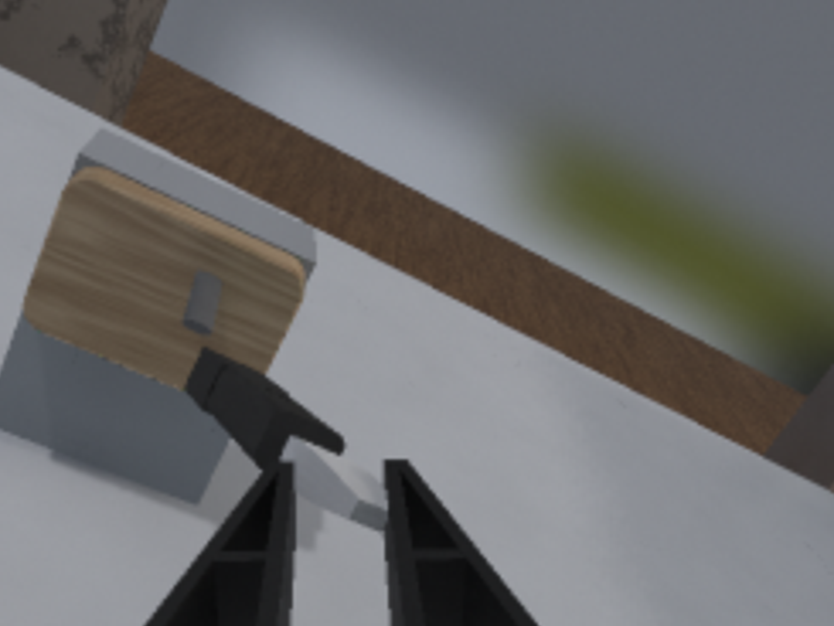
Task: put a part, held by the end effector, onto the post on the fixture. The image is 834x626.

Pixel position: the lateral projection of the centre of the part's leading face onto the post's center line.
(187, 364)
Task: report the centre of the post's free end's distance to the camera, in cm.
19.5 cm
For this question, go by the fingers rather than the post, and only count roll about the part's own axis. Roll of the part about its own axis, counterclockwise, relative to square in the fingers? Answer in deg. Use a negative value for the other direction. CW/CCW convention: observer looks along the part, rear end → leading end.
-28
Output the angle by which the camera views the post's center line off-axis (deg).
22
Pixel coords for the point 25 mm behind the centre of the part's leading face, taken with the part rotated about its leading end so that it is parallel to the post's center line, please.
(213, 447)
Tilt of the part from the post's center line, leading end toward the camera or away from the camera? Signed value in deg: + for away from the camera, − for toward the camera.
16
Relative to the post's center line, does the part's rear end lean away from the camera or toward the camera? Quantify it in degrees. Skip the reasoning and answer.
16° toward
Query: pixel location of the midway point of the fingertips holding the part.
(339, 492)
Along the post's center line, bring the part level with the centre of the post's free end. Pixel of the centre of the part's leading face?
(230, 343)
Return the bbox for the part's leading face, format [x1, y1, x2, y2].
[182, 345, 265, 416]
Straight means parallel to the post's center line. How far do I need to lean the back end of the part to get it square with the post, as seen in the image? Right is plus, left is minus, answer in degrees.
-13°
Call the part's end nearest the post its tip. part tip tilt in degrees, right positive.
-13
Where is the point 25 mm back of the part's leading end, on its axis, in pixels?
(257, 412)
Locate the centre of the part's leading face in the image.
(224, 381)
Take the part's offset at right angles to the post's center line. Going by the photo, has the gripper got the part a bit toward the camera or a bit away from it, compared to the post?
A bit away from the camera, 2 mm.
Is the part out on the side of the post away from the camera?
Yes
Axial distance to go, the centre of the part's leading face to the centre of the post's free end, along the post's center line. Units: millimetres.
18 mm
